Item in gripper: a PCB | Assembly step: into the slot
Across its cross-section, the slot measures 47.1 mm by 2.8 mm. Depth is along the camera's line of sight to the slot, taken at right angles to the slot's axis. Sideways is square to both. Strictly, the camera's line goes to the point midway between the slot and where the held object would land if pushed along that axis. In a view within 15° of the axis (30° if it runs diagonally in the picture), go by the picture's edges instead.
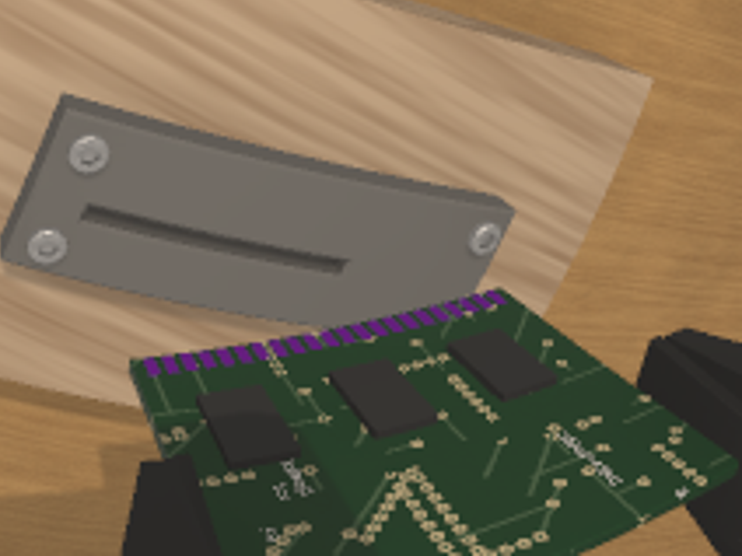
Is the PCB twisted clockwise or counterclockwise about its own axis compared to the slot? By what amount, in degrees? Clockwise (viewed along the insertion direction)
Counterclockwise, 20°
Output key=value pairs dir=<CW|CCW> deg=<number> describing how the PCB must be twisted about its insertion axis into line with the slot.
dir=CW deg=20
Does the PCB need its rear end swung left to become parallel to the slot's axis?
Yes
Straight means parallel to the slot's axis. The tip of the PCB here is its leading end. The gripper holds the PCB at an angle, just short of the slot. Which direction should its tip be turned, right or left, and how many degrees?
Right, 4 degrees
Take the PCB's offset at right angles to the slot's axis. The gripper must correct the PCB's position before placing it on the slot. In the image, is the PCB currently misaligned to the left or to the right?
To the right
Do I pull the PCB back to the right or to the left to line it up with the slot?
left
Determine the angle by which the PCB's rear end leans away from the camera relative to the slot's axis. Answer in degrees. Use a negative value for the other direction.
-2
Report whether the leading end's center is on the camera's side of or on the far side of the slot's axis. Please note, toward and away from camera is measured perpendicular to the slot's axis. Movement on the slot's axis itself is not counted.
Camera's side
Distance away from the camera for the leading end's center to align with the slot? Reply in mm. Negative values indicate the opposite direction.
11.1
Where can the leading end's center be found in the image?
[328, 333]
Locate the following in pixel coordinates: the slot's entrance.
[222, 246]
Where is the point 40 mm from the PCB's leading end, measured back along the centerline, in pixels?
[507, 545]
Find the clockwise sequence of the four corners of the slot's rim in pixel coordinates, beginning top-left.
[89, 206], [348, 262], [341, 276], [82, 221]
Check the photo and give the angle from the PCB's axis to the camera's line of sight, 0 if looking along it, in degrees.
40°
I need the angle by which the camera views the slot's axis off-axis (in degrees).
34°
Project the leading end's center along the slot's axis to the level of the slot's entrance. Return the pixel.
[229, 176]
